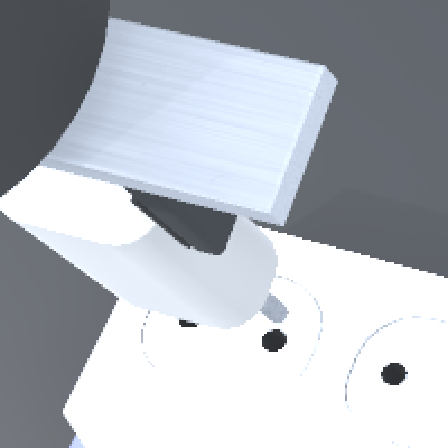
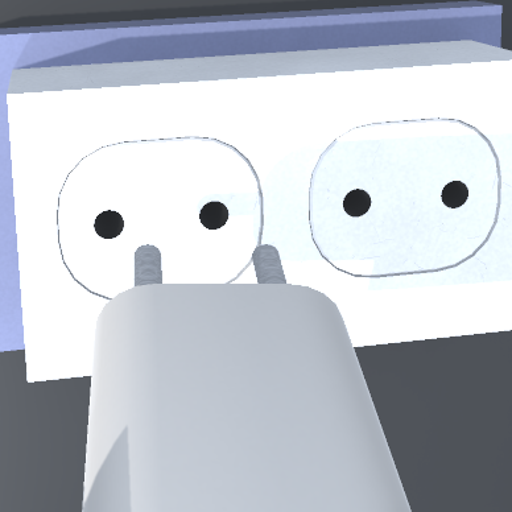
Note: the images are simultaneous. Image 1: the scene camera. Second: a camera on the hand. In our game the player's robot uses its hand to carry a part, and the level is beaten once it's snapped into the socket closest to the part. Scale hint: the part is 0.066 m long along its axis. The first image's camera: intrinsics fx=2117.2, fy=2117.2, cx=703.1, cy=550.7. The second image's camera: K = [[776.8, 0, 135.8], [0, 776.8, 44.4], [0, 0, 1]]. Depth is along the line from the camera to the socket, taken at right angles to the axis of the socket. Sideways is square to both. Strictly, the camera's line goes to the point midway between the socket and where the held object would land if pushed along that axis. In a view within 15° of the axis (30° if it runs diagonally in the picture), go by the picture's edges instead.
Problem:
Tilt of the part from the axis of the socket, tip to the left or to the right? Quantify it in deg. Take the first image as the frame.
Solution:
right, 14°
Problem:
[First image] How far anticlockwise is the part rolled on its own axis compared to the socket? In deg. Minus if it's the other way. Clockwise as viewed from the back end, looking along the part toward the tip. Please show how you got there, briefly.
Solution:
Across its tip, its midline runs from (234, 312) to (241, 293)
Matched to the socket, that would run from (235, 312) to (241, 293)
So it's rolled about 2° clockwise
Answer: -2
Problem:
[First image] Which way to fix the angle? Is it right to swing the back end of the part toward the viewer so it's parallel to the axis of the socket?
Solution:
no
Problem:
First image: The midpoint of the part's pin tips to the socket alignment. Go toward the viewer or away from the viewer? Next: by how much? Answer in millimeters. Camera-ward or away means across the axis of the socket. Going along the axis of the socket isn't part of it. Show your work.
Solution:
The first image: tip at (238, 303), socket at (232, 328)
The second image: tip at (206, 253), socket at (161, 220)
Let g be the gap along the axis, d the offset away from the first image's camera, and s the offset to the right in the first image
s ≈ 3.2 mm
In the first image it looks 4.2 mm out along the axis: 0.54 g + 0.84 d - 0.01 s = 4.2
In the second image it looks 7.6 mm out along the axis: 0.39 g - 0.84 d - 0.38 s = 7.6
Solving: g = 14.0 mm, d = -4.0 mm
Answer: away, 4.0 mm
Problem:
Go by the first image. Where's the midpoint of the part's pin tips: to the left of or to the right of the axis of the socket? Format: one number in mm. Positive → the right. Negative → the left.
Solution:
3.2
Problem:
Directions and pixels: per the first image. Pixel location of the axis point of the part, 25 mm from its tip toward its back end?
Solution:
(183, 258)
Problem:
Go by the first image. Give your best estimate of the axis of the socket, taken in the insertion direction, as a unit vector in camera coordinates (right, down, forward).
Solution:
[0.02, 0.41, 0.91]
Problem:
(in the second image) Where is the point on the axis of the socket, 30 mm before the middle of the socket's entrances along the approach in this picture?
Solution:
(193, 298)
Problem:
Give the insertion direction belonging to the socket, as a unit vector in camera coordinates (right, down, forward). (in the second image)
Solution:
[-0.12, -0.15, 0.98]
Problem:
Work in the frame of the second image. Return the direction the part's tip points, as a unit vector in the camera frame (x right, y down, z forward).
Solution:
[0.00, -0.37, 0.93]
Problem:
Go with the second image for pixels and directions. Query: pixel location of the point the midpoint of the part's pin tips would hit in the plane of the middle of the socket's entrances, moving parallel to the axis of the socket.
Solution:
(190, 221)
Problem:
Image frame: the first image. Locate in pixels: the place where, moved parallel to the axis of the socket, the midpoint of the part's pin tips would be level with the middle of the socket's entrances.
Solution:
(253, 338)
